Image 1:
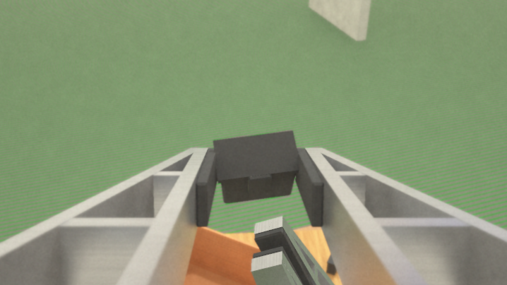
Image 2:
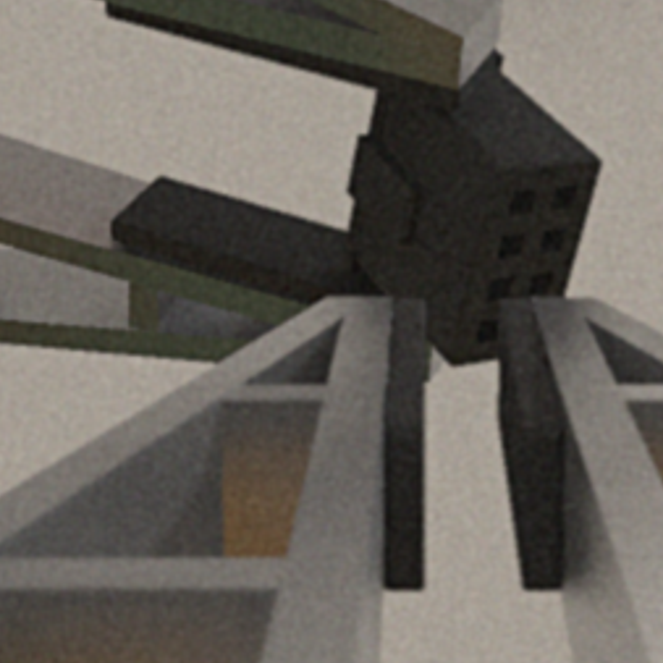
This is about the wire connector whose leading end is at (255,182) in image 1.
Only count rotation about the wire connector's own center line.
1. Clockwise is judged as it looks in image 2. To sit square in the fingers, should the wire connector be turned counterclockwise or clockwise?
Counterclockwise

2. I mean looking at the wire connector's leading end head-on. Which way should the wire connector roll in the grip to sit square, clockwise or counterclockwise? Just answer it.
Counterclockwise
